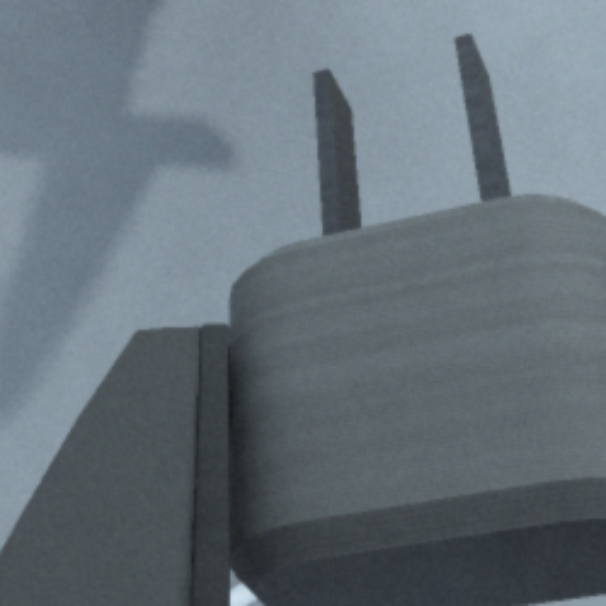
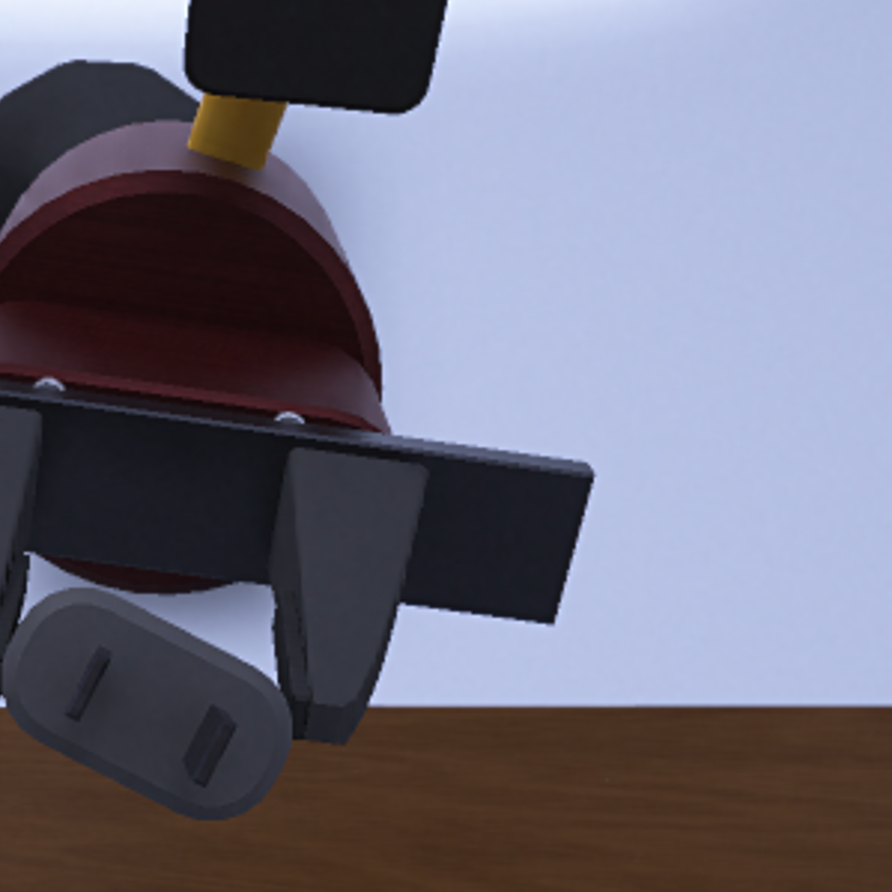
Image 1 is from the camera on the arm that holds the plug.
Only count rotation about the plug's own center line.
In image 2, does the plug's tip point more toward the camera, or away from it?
toward
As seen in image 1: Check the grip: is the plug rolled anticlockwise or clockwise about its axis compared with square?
anticlockwise
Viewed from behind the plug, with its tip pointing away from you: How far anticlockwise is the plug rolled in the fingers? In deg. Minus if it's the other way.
19
